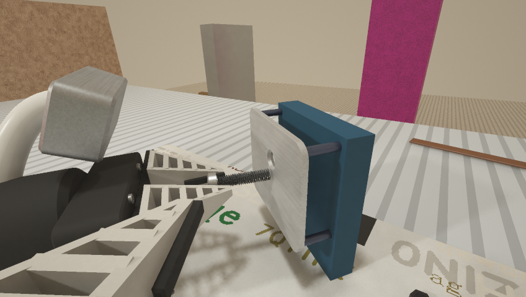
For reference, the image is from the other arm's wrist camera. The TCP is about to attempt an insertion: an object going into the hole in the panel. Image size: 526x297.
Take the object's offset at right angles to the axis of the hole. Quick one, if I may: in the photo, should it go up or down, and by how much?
Up, 8.8 mm
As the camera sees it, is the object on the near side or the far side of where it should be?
the far side
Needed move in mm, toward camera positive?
4.7 mm
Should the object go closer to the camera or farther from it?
Closer
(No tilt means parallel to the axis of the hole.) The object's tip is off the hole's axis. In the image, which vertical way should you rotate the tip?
Up
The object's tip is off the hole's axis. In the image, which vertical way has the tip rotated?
Down
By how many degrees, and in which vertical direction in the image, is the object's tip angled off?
3° down
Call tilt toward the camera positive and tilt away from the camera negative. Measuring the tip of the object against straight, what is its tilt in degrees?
+5°
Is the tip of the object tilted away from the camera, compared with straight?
No
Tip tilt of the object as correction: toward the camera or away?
As correction, the tip should be tilted 5° away from the camera.
